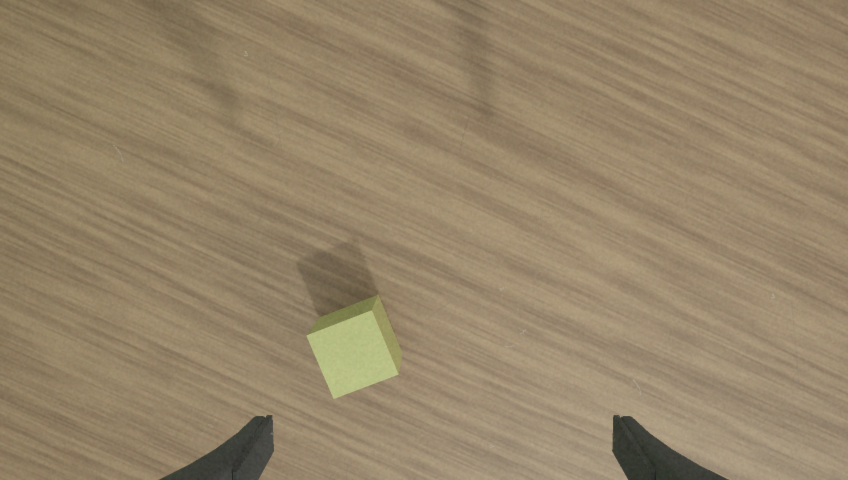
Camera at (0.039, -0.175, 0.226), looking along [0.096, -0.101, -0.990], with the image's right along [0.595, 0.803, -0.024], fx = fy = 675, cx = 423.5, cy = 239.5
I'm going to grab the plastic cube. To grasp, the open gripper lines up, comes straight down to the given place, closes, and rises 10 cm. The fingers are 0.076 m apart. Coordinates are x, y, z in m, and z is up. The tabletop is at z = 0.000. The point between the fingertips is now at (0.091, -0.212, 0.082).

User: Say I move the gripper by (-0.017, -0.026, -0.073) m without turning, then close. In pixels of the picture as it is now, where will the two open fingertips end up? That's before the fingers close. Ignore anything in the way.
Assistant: (233, 345) and (461, 345)

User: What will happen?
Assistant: It's held firmly, and lifts cleanly.
